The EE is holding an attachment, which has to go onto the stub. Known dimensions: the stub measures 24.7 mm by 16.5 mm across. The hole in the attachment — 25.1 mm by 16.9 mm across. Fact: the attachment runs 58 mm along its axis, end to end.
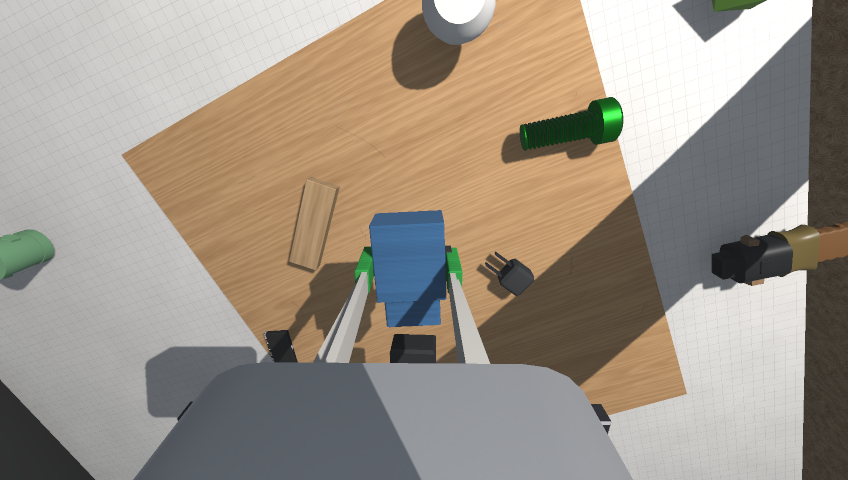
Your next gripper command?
Swing the attachment's back end 2 deg to the right and 2 deg toward the viewer, pivoting on its leading end. Twist it 4 deg clockwise, as seen from its back end. Shift the attachment 1 mm to the left and 7 mm toward the viewer. Then push it straight on.

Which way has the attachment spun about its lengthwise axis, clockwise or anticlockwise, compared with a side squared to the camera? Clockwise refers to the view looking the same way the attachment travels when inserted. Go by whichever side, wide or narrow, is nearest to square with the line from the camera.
clockwise

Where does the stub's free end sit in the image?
(413, 341)

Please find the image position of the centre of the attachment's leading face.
(414, 315)

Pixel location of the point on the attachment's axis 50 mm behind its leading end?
(408, 231)

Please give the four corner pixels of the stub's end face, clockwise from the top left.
(396, 333), (433, 334), (432, 350), (392, 348)

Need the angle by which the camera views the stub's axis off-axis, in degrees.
53 deg

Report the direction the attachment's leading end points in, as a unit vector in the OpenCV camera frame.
[0.05, 0.95, 0.32]

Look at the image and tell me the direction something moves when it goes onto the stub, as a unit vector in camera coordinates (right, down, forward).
[0.01, 0.94, 0.35]

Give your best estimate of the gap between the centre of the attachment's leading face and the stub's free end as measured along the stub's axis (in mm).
12 mm

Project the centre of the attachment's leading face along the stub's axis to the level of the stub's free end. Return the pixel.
(414, 334)

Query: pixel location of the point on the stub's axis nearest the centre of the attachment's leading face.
(413, 323)
